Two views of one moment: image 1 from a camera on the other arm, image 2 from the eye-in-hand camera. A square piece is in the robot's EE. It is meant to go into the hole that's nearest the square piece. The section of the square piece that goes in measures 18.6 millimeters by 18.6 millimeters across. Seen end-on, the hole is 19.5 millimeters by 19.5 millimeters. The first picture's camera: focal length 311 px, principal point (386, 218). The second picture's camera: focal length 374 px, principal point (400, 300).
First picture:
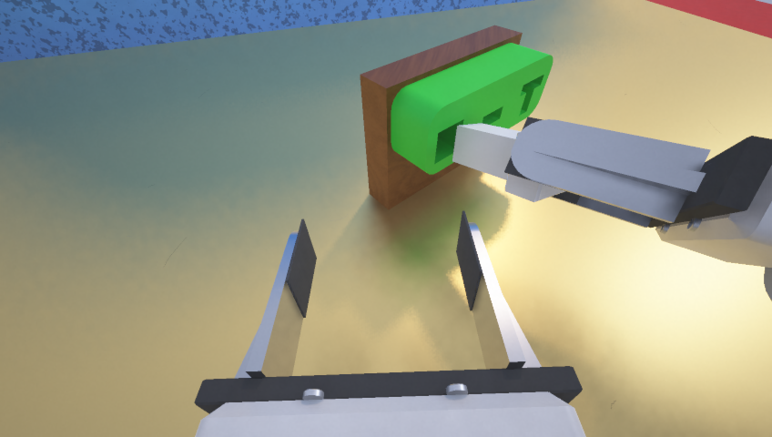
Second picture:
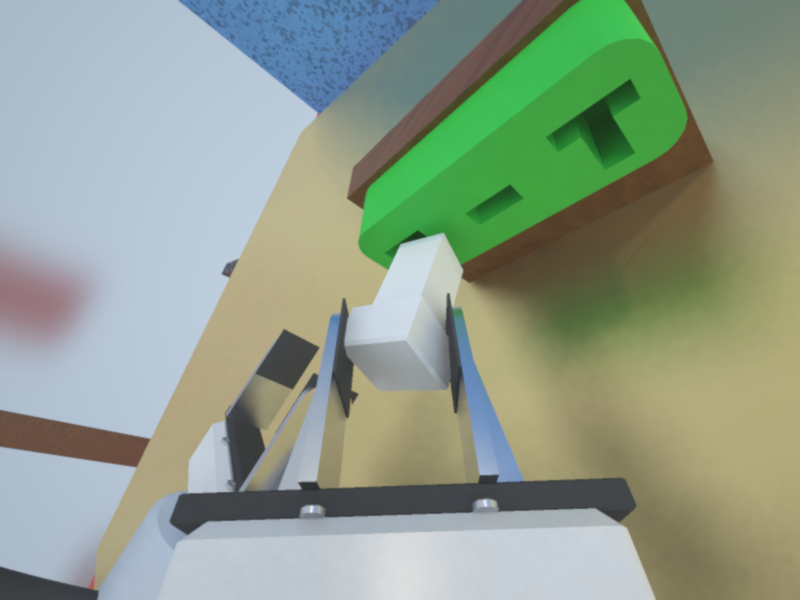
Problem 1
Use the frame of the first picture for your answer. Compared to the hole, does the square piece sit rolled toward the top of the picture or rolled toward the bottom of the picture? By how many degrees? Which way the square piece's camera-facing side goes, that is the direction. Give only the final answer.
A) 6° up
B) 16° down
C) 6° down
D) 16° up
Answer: D

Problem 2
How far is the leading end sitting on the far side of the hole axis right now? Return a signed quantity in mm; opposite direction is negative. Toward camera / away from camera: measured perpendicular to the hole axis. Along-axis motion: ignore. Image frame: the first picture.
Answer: +6.2

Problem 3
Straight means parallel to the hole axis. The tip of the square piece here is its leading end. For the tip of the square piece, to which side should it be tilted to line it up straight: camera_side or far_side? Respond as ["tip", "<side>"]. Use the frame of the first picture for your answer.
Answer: ["tip", "camera_side"]

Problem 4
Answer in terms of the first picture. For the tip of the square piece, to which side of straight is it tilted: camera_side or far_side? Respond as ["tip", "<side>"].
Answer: ["tip", "far_side"]

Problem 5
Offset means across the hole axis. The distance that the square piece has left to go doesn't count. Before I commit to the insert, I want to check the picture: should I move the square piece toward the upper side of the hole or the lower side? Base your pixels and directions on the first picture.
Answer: Move it toward the lower side in the picture.

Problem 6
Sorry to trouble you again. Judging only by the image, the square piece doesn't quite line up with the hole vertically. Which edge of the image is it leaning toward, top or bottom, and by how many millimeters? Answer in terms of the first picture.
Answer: Top, 4.5 mm

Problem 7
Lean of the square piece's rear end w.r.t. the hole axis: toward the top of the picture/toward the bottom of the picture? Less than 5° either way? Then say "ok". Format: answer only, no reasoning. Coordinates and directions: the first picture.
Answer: up

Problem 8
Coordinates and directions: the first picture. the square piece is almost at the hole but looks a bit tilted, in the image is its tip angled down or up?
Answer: its tip is angled down.

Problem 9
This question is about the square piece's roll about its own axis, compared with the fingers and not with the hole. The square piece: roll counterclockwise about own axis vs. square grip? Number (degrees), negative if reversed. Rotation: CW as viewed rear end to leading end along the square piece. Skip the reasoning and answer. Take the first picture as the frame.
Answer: +27
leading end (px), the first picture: (466, 142)
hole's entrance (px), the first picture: (448, 142)
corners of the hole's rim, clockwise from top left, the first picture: (438, 133), (463, 119), (458, 150), (434, 164)
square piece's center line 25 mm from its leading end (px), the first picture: (506, 153)
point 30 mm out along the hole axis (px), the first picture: (495, 168)
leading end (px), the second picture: (431, 257)
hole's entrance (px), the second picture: (417, 253)
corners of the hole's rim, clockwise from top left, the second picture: (384, 252), (417, 229), (451, 254), (417, 274)
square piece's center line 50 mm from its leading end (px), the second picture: (392, 363)
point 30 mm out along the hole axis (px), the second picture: (414, 316)
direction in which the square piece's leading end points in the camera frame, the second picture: [0.29, -0.71, 0.64]
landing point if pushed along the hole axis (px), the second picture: (432, 245)
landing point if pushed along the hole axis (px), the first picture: (458, 137)
